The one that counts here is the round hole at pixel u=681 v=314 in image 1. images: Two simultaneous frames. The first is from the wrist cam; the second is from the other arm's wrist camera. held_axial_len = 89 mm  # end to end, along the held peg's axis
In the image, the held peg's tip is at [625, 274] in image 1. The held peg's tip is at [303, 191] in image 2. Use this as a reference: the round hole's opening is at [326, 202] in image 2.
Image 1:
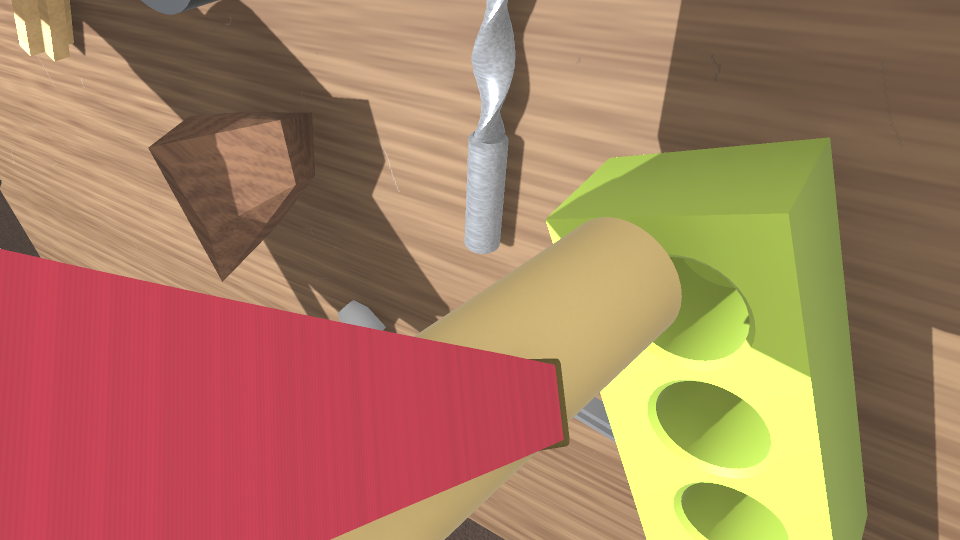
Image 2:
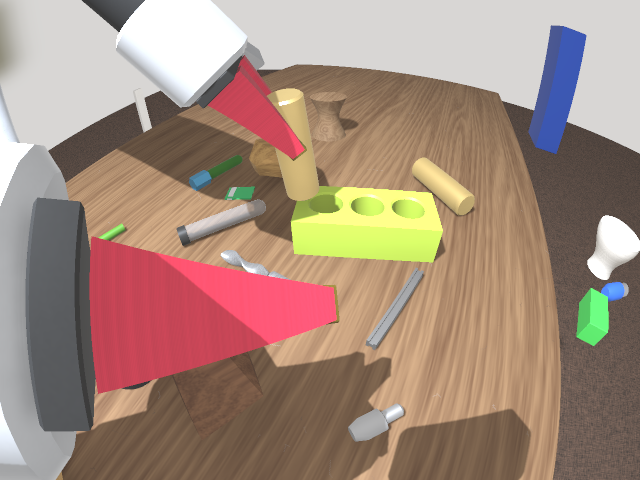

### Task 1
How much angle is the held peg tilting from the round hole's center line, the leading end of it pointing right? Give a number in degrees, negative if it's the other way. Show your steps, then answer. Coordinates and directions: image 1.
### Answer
Leading end at [625, 274]
30 mm back along its center line: [536, 345]
If it were straight, that would be at [557, 360]
The difference has a component of 26.0 px left
At about 5.41 px/mm, that's 26.0 / 5.41 = 4.8 mm
Its tail end leans asin(4.8 / 30) = 9° that way, so its leading end points right
=> 9
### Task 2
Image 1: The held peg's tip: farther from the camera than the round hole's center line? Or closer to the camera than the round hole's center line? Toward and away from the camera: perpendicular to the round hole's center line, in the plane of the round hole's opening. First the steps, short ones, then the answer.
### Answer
Image 1: leading end at [625, 274], round hole at [681, 314]
Image 2: leading end at [303, 191], round hole at [326, 202]
Let g be the gap along the axis, d the offset away from image 1's camera, and s the offset to the right in image 1
s ≈ -15.1 mm
In image 1 it looks -1.3 mm out along the axis: 0.67 g + 0.74 d + 0.05 s = -1.3
In image 2 it looks 9.6 mm out along the axis: 0.82 g - 0.41 d + 0.4 s = 9.6
Solving: g = 12.9 mm, d = -12.4 mm
=> Closer
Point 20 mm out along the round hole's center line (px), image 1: [647, 367]
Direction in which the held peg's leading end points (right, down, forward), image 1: [0.69, -0.44, 0.58]
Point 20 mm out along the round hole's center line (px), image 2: [326, 182]
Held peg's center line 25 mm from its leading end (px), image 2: [298, 167]
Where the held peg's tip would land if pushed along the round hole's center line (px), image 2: [304, 203]
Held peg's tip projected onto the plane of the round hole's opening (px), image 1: [649, 244]
